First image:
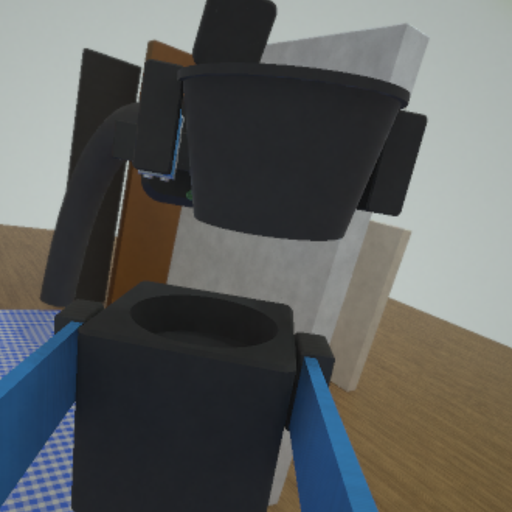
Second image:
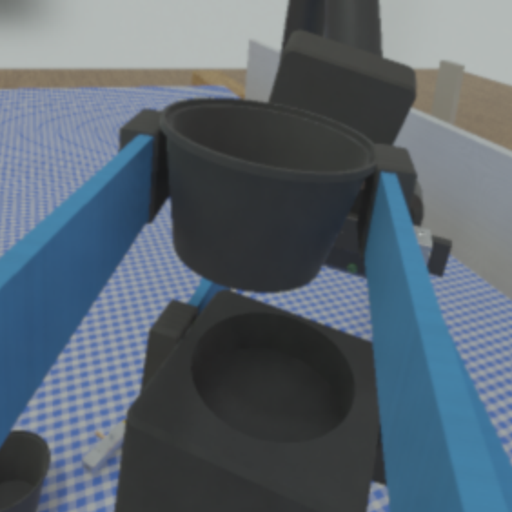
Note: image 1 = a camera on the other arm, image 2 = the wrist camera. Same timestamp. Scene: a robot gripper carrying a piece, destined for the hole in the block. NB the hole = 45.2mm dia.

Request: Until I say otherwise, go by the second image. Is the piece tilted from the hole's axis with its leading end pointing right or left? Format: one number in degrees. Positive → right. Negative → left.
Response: -1
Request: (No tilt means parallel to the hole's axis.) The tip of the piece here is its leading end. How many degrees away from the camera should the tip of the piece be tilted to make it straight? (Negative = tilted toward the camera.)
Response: 2°
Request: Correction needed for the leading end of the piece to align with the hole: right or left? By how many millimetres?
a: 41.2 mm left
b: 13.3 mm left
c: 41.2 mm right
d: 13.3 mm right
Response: d
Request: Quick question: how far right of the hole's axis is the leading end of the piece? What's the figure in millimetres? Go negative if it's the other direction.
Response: -13.3
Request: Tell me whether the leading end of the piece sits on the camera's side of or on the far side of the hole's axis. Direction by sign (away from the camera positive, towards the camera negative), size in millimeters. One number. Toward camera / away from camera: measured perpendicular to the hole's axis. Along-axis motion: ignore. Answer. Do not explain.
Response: 6.2
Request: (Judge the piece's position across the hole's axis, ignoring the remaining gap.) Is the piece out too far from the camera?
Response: Yes
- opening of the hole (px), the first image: (204, 317)
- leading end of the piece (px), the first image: (267, 224)
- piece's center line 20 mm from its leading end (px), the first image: (280, 146)
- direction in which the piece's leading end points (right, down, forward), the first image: [-0.11, 0.94, 0.33]
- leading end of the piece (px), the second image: (248, 247)
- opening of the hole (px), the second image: (273, 368)
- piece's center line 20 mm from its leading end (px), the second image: (262, 179)
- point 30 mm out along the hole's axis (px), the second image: (294, 273)
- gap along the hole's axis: 30.7 mm
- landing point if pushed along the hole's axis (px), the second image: (230, 341)
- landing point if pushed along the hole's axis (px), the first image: (250, 329)
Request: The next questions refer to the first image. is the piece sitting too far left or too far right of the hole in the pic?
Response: too far right
